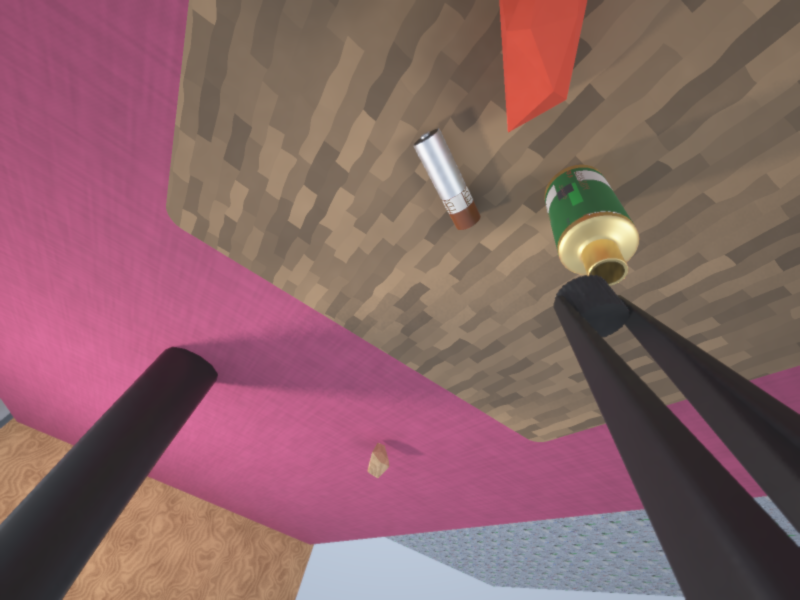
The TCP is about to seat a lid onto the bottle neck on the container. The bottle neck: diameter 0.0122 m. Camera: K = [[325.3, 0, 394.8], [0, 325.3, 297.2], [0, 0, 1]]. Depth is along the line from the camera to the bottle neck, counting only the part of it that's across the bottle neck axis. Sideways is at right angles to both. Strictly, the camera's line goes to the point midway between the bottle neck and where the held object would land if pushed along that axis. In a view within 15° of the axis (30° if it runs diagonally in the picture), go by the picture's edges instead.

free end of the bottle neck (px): x=607, y=273
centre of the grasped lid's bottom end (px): x=580, y=294
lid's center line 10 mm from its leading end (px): x=593, y=313
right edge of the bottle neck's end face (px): x=628, y=267
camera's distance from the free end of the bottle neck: 13.6 cm
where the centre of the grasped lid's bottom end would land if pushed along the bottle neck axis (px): x=578, y=286

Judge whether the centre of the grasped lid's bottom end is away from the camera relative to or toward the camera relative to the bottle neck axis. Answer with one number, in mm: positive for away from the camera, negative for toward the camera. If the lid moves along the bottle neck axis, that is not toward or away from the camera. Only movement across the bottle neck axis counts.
2.4

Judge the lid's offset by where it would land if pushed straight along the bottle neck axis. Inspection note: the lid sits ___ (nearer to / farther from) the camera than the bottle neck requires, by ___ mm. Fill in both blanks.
Farther from, 2.4 mm

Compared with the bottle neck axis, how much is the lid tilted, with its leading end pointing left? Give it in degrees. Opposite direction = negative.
12

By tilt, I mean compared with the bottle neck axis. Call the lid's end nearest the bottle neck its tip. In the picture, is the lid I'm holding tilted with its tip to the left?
Yes

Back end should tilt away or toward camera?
toward

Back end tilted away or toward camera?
away
